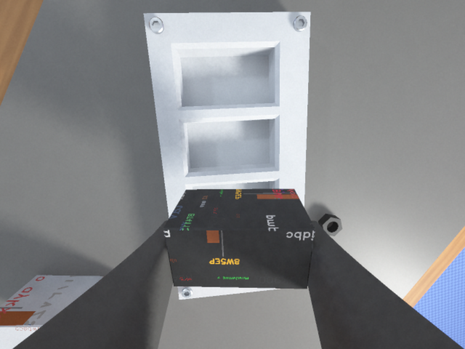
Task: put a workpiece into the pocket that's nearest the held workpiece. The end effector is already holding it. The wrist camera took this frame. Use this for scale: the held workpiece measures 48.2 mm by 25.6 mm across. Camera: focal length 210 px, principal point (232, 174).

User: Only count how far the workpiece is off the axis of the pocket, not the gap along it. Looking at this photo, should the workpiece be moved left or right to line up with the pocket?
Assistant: It should be moved left.
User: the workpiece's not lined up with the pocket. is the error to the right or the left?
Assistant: to the right
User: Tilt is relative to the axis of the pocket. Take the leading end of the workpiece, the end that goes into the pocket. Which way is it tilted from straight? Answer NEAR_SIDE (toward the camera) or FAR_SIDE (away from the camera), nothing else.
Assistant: NEAR_SIDE
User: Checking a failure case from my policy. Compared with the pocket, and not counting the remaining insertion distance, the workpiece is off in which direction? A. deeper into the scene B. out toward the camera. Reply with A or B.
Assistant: B
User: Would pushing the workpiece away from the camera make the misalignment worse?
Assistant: No
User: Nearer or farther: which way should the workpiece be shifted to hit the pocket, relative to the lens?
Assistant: Farther
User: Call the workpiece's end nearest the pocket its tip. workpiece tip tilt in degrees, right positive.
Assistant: 9.6
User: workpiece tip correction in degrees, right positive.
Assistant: -9.6
